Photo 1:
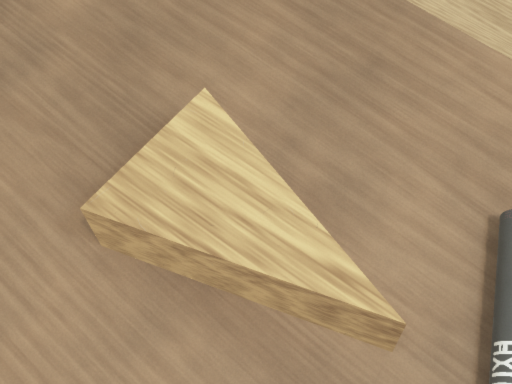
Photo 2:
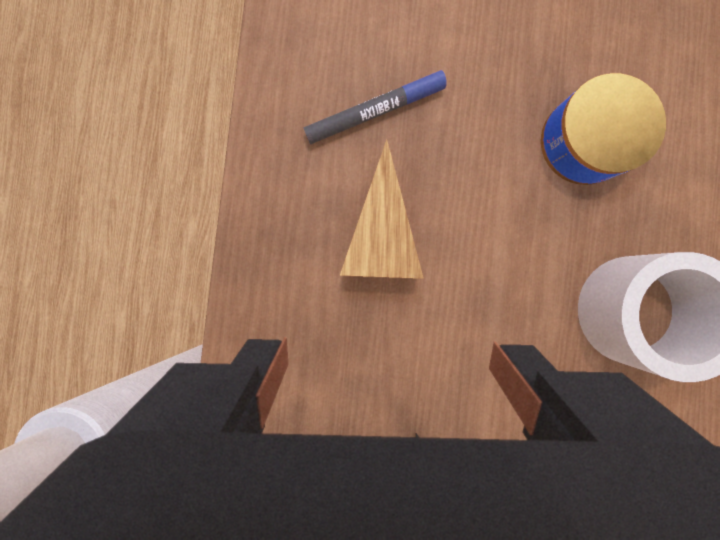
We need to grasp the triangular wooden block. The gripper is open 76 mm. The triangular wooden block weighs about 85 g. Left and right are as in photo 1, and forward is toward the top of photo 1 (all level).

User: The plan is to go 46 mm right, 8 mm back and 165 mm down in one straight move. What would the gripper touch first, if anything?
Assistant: The triangular wooden block
